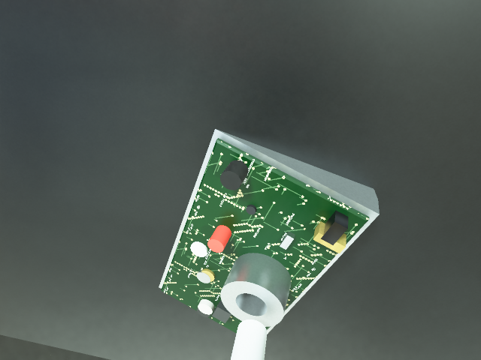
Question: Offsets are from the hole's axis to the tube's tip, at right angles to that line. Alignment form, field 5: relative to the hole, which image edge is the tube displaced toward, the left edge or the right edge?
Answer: Right edge
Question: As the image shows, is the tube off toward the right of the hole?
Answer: Yes
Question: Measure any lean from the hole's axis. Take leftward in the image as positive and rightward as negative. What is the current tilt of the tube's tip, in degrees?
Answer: 6°
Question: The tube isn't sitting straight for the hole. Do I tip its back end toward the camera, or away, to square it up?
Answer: Away
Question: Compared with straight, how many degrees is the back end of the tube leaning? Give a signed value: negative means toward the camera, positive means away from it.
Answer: -13°
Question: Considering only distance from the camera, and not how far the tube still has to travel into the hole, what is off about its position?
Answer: It is too far from the camera
